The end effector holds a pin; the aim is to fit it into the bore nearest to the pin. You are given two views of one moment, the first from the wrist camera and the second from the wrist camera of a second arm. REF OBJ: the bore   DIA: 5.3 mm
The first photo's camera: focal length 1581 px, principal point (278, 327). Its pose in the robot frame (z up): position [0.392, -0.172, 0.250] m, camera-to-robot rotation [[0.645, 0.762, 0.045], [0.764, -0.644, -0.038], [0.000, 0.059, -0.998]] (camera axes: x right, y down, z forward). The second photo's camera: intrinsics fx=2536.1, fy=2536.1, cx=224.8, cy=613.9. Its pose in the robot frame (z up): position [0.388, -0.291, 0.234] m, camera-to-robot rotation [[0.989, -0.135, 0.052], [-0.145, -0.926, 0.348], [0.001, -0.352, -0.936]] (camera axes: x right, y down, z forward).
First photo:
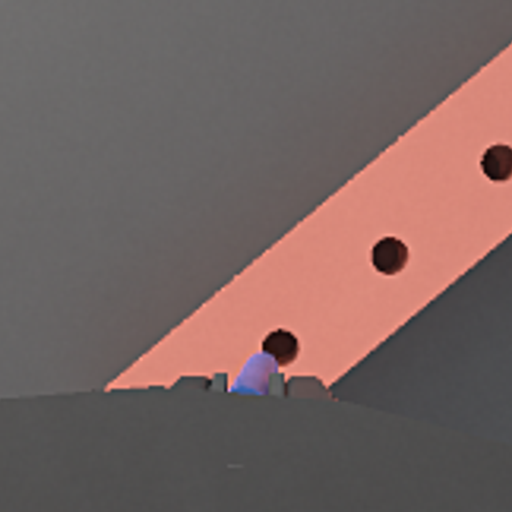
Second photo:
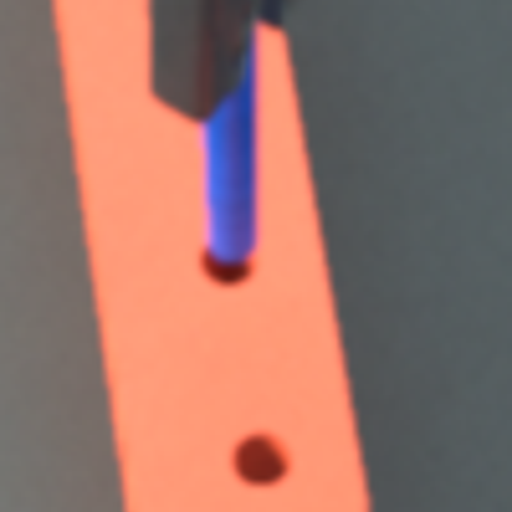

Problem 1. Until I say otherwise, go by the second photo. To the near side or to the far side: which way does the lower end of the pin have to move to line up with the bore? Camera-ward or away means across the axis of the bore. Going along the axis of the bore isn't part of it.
far side

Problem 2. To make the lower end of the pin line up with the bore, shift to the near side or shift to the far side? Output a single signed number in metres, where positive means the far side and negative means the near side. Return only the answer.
0.0032

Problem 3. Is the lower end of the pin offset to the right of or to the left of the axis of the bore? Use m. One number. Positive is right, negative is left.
0.0004

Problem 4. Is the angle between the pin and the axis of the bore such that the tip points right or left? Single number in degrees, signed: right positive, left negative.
1
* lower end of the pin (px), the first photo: (261, 368)
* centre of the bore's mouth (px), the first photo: (280, 348)
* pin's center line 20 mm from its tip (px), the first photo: (255, 382)
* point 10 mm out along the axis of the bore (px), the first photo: (280, 353)
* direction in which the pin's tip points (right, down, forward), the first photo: [0.03, -0.06, 1.00]
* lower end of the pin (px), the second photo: (233, 239)
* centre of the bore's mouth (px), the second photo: (228, 260)
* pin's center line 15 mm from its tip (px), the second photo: (231, 151)
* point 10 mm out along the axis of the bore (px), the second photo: (228, 205)
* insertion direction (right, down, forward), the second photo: [0.00, 0.35, 0.94]
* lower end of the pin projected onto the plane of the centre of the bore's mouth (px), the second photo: (232, 292)
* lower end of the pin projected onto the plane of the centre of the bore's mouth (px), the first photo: (262, 362)
